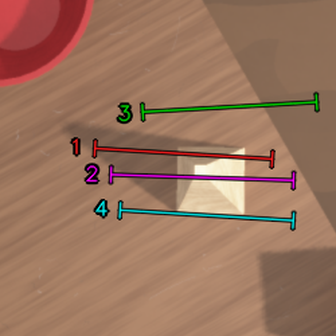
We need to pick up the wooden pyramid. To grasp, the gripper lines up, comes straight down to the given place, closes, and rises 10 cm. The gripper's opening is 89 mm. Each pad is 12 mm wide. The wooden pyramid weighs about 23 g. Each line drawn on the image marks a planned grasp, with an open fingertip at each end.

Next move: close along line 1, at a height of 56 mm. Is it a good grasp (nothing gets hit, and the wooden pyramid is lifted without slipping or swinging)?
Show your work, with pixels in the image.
Open fingertips: [95, 148] and [272, 159]
Way in: clear.
The fingers overlap it by 13 mm from their tips.
Width at the pads: 13 mm
Once gripped, the pads press on it about 15° from head-on.
Weight: about 23 g
Center of mass: [207, 178], 4 mm horizontally from the middle of where it's gripped
The pads can hold that.
Answer: Yes
